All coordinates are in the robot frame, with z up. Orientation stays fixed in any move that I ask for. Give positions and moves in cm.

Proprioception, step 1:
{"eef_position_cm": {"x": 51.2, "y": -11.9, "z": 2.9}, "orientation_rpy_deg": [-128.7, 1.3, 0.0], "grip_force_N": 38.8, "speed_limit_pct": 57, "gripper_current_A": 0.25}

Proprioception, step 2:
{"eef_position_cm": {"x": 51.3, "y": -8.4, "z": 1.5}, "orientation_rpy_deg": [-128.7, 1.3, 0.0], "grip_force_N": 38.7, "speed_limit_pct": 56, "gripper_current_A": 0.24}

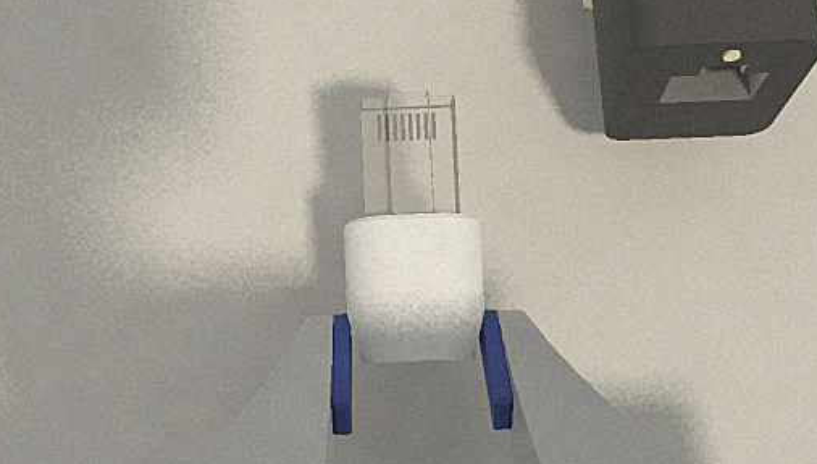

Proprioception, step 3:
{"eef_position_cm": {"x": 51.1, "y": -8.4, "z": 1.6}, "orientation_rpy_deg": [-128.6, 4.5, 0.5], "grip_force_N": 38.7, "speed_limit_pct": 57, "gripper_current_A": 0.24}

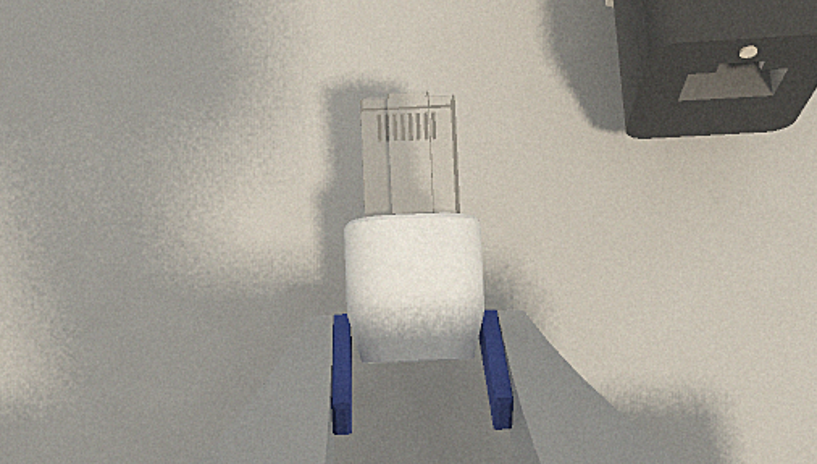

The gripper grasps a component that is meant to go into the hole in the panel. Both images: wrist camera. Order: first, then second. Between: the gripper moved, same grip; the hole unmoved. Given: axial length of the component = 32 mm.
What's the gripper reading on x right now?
51.1 cm
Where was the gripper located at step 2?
{"x": 51.3, "y": -8.4, "z": 1.5}
